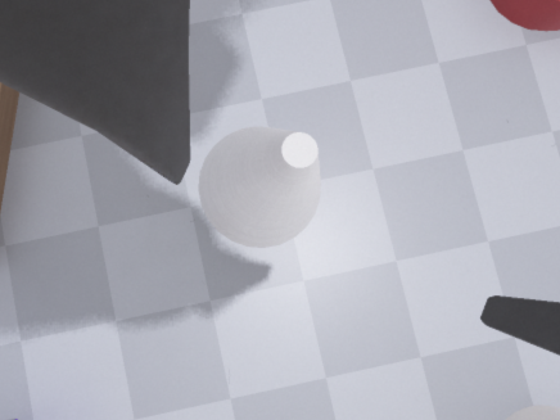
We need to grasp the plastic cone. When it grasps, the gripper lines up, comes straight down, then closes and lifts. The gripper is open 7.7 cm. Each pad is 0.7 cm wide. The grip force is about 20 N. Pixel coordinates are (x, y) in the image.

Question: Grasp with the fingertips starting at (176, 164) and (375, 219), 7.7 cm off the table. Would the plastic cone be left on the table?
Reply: Yes
